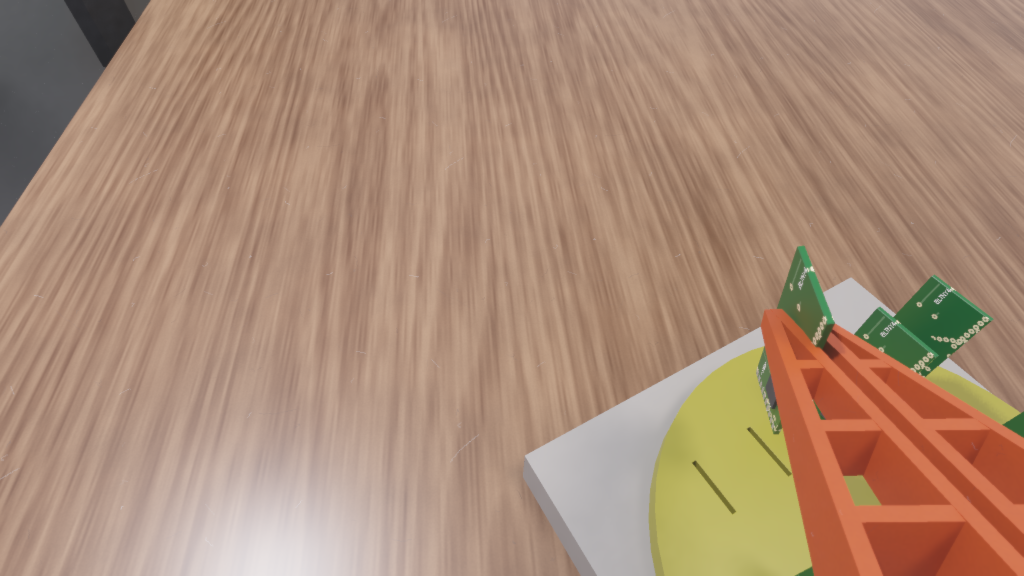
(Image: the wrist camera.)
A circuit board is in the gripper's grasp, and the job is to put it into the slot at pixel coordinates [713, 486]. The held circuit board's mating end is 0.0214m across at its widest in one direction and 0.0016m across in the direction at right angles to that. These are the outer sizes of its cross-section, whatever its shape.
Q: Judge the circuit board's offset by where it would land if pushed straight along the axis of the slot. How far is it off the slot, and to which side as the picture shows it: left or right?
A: 6.4 mm to the right
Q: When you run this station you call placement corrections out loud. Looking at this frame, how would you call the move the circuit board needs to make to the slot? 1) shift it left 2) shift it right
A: 1
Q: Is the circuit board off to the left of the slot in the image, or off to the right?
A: It's off to the right.
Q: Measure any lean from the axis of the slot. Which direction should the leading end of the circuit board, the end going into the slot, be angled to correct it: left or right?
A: left
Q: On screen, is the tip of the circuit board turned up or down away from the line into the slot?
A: up
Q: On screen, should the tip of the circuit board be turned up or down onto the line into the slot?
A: down
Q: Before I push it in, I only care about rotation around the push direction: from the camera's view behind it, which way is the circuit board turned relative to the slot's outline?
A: Clockwise
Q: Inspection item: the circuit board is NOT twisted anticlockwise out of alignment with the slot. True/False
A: True
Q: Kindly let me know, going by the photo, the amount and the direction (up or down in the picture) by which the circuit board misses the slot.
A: Up, 11.6 mm
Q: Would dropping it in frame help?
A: Yes
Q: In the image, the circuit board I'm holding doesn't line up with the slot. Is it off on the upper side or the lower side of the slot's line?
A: upper
